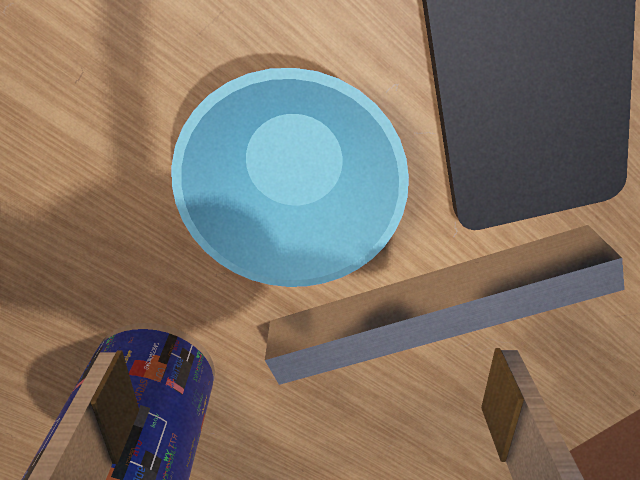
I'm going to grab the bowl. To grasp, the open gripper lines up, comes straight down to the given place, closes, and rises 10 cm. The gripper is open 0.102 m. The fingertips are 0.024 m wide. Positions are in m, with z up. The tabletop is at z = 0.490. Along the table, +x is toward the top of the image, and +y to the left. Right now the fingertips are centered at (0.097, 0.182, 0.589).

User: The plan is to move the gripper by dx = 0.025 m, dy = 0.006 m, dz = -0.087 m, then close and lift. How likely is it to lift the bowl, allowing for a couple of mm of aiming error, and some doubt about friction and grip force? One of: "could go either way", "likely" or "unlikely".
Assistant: likely

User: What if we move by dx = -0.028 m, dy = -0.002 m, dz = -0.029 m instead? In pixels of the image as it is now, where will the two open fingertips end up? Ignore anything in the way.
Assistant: (178, 375) and (454, 373)

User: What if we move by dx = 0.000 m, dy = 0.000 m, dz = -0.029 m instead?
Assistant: (160, 316) and (461, 314)

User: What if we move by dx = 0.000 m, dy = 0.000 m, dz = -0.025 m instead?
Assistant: (157, 324) and (464, 322)

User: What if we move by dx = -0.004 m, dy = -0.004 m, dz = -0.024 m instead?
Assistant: (171, 334) and (477, 332)

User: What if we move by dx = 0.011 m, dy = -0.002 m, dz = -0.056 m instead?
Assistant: (180, 247) and (451, 245)

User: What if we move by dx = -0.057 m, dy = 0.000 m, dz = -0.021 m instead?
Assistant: (179, 445) and (444, 444)
